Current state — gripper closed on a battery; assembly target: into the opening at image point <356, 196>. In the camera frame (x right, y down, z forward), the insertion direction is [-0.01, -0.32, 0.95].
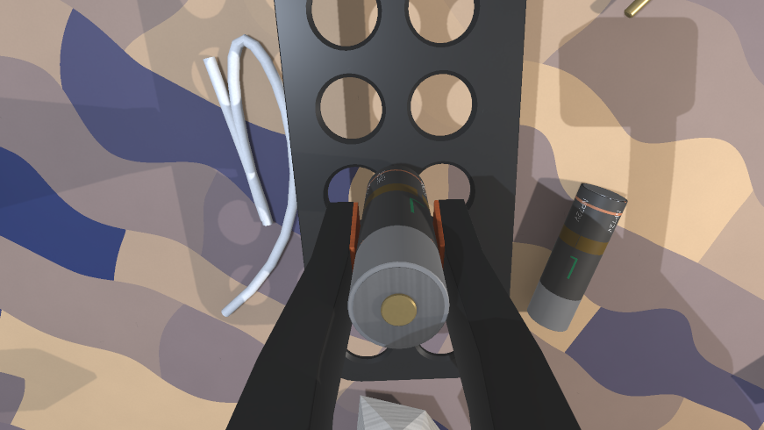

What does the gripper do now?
Shift the battery 14.1 mm left and 4.3 mm to the far side. Then guide it straight in.

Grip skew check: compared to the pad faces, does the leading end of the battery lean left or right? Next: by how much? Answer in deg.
0°

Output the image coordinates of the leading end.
(395, 193)

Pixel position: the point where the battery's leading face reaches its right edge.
(425, 196)

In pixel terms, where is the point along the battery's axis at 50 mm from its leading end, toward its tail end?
(397, 261)

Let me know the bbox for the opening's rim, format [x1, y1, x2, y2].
[326, 168, 385, 223]

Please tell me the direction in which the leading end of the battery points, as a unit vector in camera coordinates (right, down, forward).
[-0.01, -0.33, 0.94]

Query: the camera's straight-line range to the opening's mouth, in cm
16.2 cm

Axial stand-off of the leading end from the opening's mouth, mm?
4.5 mm

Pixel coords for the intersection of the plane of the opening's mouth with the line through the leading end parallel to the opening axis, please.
(395, 189)

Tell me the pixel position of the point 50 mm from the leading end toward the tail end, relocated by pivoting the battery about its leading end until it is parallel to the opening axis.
(397, 259)

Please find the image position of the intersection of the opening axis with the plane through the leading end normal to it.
(355, 200)
